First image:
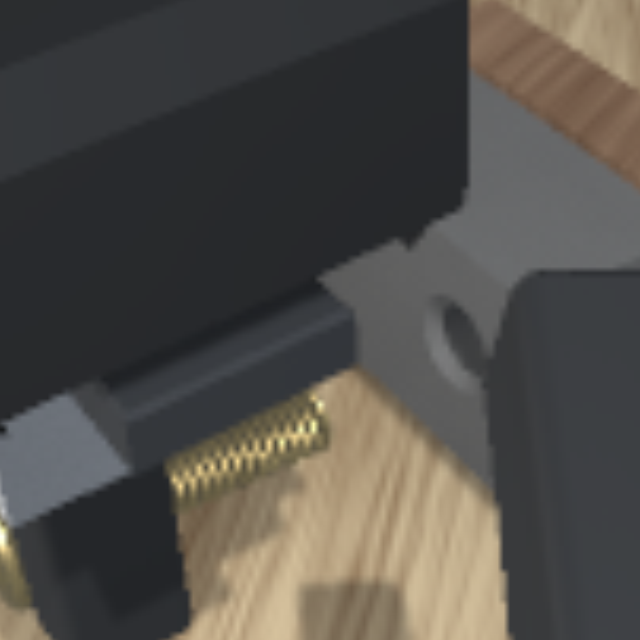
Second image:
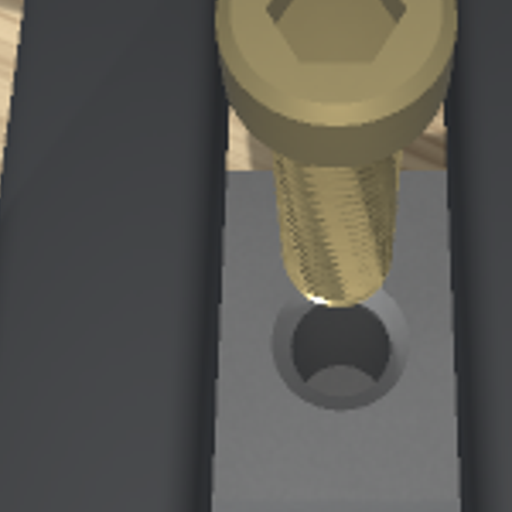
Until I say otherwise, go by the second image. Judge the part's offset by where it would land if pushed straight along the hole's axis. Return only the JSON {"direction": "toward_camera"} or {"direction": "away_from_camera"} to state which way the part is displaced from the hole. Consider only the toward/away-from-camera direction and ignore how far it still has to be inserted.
{"direction": "away_from_camera"}
